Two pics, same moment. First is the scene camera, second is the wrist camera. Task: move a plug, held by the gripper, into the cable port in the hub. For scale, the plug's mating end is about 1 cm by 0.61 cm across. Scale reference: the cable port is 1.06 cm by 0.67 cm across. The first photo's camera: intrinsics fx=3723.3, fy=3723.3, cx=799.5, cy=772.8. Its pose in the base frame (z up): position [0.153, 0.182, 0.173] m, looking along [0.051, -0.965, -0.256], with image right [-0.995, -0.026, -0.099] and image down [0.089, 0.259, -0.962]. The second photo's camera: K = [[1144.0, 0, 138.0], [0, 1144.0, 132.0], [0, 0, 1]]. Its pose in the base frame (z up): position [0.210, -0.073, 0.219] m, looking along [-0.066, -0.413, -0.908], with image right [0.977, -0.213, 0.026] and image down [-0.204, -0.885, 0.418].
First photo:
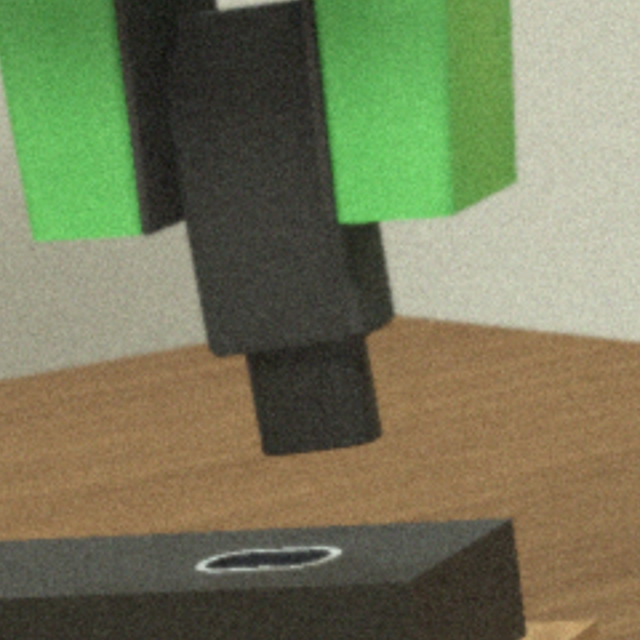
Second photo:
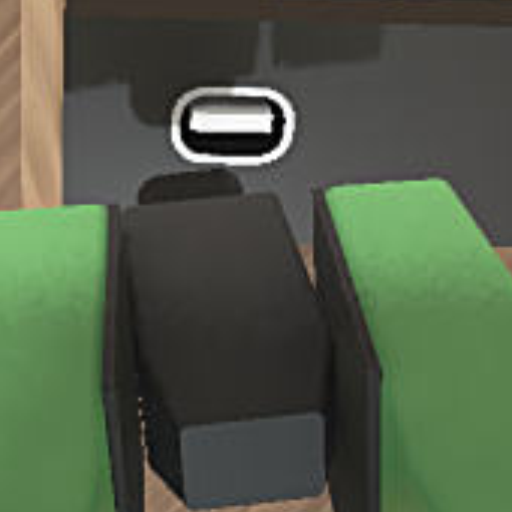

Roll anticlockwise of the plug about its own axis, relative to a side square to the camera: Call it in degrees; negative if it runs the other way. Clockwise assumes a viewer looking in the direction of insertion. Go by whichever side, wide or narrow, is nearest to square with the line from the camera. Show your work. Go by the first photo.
Across its leading end, its midline runs from (266, 453) to (380, 439)
Square to the camera, that would run from (263, 455) to (382, 436)
So it's rolled about 18° clockwise
Answer: -18
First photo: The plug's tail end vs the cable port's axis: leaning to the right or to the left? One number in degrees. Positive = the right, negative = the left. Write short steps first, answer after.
Leading end at (323, 446)
30 mm back along its center line: (258, 84)
If it were straight, that would be at (274, 83)
The difference has a component of 15.9 px to the left
At about 12.36 px/mm, that's 15.9 / 12.36 = 1.3 mm
Its tail end leans asin(1.3 / 30) = 2° that way, so its leading end points to the right
Answer: -2
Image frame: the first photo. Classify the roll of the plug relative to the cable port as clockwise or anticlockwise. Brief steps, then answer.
Across its leading end, its midline runs from (266, 453) to (380, 439)
Matched to the cable port, that would run from (268, 451) to (378, 440)
So it's rolled about 7° anticlockwise
Answer: anticlockwise
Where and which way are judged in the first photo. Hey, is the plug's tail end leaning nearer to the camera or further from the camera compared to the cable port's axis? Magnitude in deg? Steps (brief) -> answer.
If it were straight, the plug would be seen about 81° from end-on
It's seen about 82° from end-on
Its tail end leans 82 - 81 = 1° further from the camera, so its leading end points nearer to the camera
Answer: further, 1°
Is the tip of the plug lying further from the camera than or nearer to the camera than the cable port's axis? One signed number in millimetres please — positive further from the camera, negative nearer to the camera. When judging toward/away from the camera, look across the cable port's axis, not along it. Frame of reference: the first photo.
1.5
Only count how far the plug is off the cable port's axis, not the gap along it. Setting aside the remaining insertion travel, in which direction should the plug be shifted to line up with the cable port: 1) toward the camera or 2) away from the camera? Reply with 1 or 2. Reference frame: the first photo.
1
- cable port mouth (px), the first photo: (268, 559)
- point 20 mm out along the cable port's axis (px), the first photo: (235, 321)
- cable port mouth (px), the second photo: (232, 125)
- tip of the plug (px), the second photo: (189, 199)
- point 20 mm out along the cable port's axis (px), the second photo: (256, 224)
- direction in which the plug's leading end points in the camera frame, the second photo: [-0.07, -0.42, 0.90]
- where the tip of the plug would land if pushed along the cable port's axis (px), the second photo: (184, 158)
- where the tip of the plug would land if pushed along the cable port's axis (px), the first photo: (336, 547)
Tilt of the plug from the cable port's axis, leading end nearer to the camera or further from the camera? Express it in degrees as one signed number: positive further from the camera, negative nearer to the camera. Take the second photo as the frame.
-1
